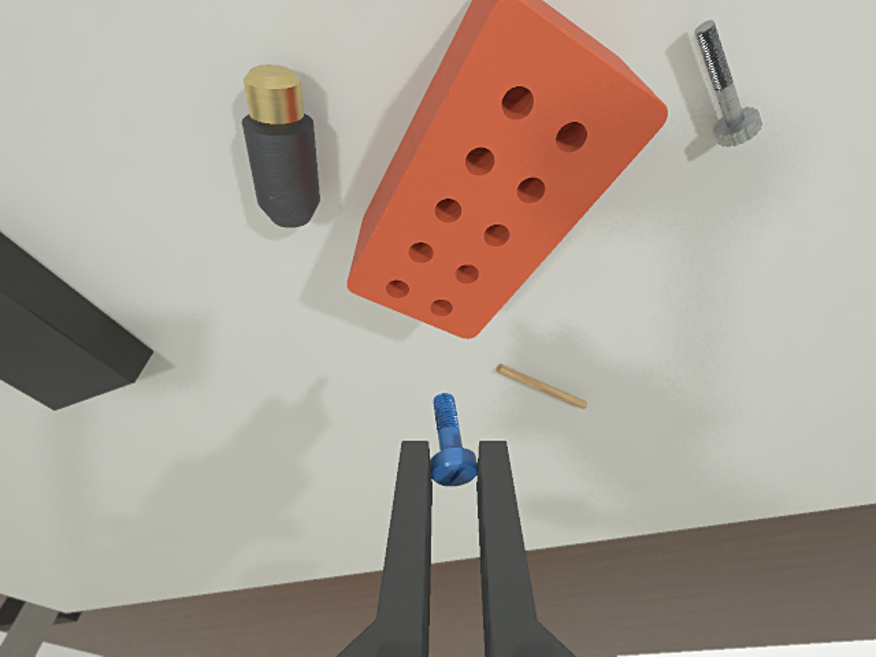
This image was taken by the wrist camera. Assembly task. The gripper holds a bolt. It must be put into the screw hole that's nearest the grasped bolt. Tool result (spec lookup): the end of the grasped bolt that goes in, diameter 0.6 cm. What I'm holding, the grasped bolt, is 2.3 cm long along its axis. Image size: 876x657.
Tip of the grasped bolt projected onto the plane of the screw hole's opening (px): [444, 309]
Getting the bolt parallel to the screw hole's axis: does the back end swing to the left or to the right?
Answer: Left
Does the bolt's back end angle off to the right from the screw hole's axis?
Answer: Yes
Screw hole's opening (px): [441, 308]
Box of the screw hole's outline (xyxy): [430, 299, 452, 316]
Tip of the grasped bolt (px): [443, 399]
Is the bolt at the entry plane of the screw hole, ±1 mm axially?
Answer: No
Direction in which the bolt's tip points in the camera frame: [-0.11, -0.68, 0.73]
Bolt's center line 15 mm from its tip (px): [450, 446]
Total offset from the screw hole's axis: 0.0012 m
